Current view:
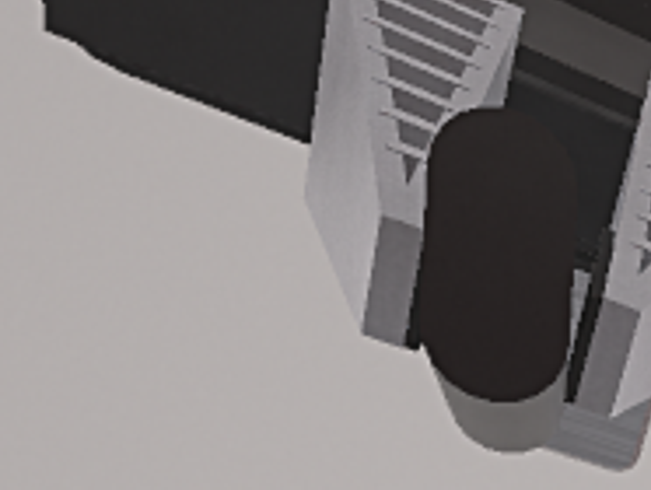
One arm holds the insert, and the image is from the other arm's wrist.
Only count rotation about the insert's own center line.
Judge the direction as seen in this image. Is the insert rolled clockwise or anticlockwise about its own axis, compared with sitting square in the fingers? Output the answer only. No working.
anticlockwise
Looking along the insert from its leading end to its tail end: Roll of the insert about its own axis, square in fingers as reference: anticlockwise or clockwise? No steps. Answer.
anticlockwise
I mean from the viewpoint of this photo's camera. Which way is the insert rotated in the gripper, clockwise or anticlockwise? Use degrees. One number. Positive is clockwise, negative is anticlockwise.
-11
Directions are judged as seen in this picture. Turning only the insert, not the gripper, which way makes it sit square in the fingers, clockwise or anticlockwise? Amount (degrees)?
clockwise, 11°
